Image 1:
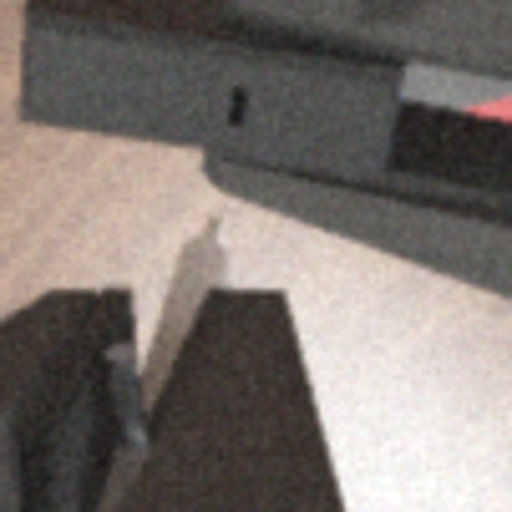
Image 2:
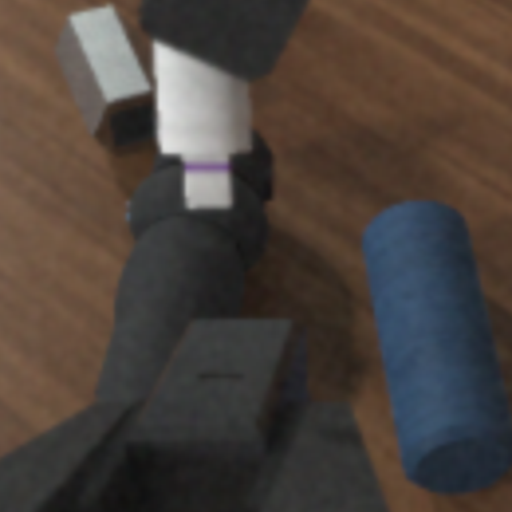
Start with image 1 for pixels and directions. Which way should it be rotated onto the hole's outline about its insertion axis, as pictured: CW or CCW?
CW

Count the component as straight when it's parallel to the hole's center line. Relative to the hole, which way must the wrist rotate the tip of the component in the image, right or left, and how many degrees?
Left, 5 degrees

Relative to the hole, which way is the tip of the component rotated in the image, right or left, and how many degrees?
Right, 5 degrees
